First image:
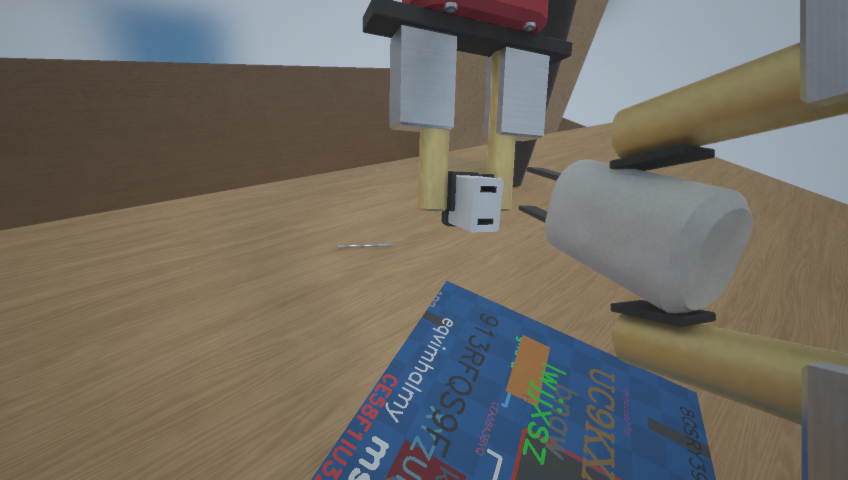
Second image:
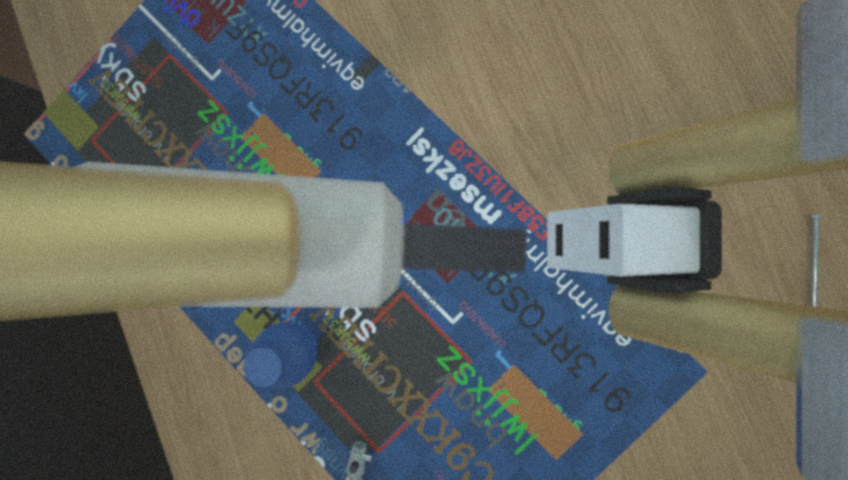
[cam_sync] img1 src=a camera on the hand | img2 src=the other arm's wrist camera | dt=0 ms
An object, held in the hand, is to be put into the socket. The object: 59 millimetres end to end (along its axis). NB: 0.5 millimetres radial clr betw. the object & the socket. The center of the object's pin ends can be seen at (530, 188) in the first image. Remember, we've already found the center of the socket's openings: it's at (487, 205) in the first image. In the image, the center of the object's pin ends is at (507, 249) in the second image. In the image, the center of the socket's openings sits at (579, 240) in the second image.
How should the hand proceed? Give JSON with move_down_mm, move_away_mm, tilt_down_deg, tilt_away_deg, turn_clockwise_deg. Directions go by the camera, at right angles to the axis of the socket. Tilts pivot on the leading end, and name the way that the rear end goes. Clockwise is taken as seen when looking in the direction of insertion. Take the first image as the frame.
{"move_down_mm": 8.8, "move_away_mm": -0.2, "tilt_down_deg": -8, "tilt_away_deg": 1, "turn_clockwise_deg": -1}
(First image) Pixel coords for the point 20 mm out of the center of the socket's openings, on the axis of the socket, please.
(518, 213)
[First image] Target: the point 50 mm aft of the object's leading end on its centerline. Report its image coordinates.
(673, 244)
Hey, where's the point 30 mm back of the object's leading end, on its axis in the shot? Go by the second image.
(319, 241)
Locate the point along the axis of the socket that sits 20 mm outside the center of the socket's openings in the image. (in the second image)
(495, 240)
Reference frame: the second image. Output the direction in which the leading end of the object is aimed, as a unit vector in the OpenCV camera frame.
[0.98, 0.04, 0.18]
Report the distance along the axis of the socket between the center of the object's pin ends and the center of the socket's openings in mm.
23 mm
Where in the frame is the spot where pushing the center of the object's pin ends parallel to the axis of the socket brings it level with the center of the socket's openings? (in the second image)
(614, 248)
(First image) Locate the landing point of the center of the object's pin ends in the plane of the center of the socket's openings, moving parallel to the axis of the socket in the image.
(492, 183)
